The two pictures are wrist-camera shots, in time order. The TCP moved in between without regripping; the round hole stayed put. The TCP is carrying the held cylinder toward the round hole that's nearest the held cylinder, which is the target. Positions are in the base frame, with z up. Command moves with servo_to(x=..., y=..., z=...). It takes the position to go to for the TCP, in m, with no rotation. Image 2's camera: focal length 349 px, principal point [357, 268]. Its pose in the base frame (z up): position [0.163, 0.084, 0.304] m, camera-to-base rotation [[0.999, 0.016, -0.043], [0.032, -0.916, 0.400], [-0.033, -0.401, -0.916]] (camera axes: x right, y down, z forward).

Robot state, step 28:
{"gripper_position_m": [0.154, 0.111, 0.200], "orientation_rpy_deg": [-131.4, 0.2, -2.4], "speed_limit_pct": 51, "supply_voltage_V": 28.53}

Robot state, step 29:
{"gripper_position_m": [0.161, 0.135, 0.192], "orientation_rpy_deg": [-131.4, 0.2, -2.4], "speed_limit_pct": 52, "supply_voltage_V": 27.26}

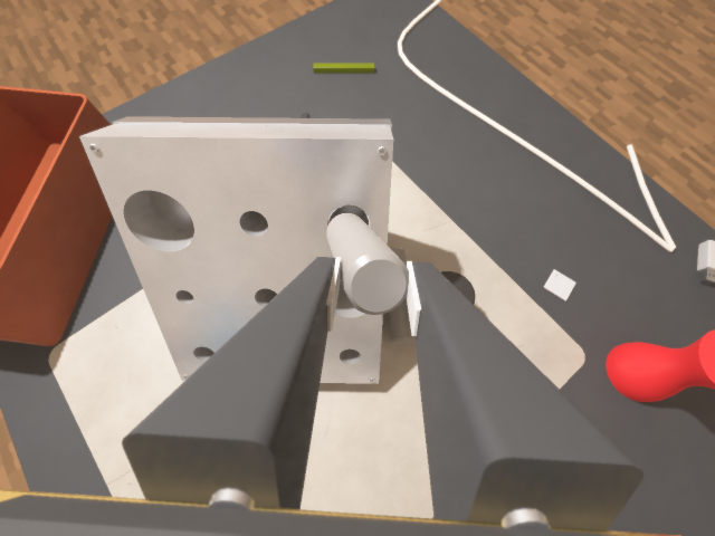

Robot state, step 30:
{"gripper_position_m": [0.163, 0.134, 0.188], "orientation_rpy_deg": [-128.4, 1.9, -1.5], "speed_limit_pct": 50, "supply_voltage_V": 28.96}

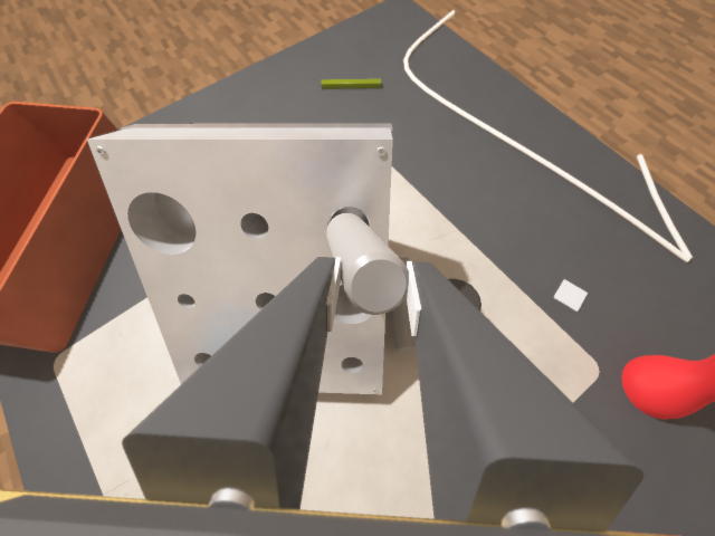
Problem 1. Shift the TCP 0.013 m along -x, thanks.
servo_to(x=0.150, y=0.134, z=0.188)
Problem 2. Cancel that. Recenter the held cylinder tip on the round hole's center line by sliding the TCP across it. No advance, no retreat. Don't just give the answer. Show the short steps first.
Now at [0.163, 0.134, 0.188]
Move by [0.001, 0.000, 0.000]
x: 0.163 + 0.001 = 0.164
y: 0.134 + 0.000 = 0.134
z: 0.188 + 0.000 = 0.188
So: servo_to(x=0.164, y=0.134, z=0.188)
